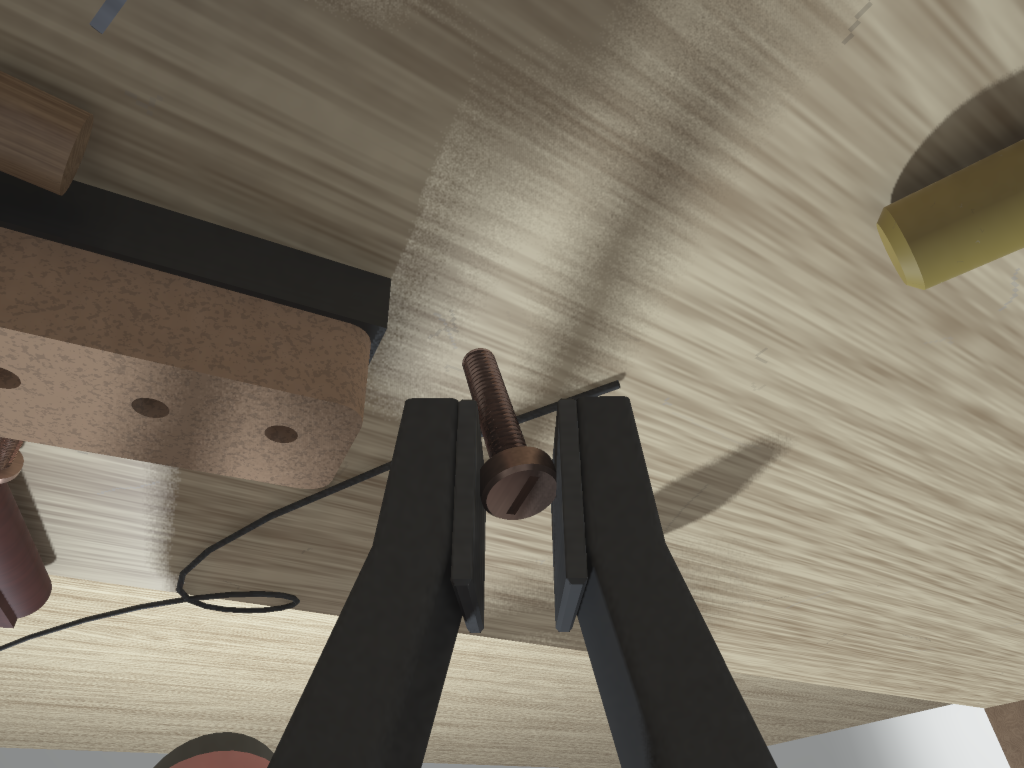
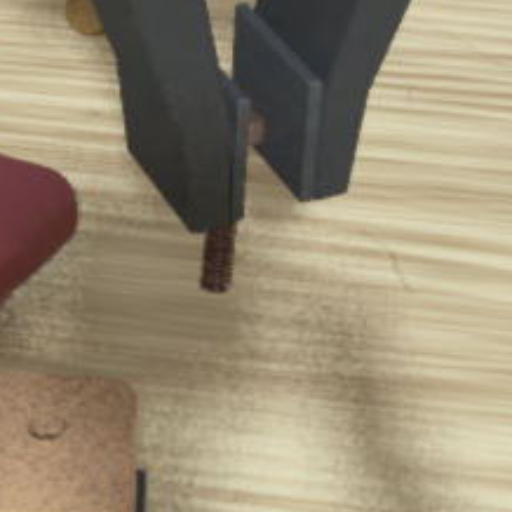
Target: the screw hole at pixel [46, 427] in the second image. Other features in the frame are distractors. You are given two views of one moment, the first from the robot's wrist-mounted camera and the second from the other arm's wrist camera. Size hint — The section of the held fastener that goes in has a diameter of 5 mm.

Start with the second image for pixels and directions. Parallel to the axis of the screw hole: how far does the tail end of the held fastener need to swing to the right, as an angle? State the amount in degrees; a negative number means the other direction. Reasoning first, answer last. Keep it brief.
Tip at (214, 288)
10 mm back along its center line: (221, 224)
If it were straight, that would be at (216, 231)
The difference has a component of 5.4 px to the right
At about 6.85 px/mm, that's 5.4 / 6.85 = 0.8 mm
Its tail end leans asin(0.8 / 10) = 5° that way, so its tip points to the left
Final answer: -5
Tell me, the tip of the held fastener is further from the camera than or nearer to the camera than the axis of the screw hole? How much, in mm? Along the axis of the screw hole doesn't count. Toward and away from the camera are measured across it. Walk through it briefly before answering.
The second image: tip at (214, 288), screw hole at (46, 427)
The first image: tip at (478, 360), screw hole at (281, 434)
Let g be the gap along the axis, d the offset away from the second image's camera, and s the offset to the right in the second image
s ≈ 23.3 mm
In the second image it looks 19.9 mm out along the axis: 0.79 g + 0.61 d - 0.04 s = 19.9
In the first image it looks -14.8 mm out along the axis: 0.84 g - 0.54 d + 0.03 s = -14.8
Solving: g = 1.9 mm, d = 31.7 mm
Final answer: Further, 31.7 mm
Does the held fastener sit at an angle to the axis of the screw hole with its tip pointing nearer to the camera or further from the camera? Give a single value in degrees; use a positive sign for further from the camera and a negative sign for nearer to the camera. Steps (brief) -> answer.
Tip at (214, 288)
10 mm back along its center line: (221, 224)
If it were straight, that would be at (216, 231)
The difference has a component of 9.6 px further from the camera
At about 3.59 px/mm, that's 9.6 / 3.59 = 2.7 mm
Its tail end leans asin(2.7 / 10) = 16° that way, so its tip points nearer to the camera
Final answer: -16
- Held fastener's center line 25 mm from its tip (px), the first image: (519, 486)
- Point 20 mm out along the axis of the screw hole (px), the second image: (44, 303)
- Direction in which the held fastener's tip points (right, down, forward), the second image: [-0.10, 0.95, 0.31]
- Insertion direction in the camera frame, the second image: [-0.03, 0.83, 0.55]
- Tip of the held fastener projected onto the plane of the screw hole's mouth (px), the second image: (214, 298)
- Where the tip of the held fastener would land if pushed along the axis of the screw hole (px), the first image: (478, 351)
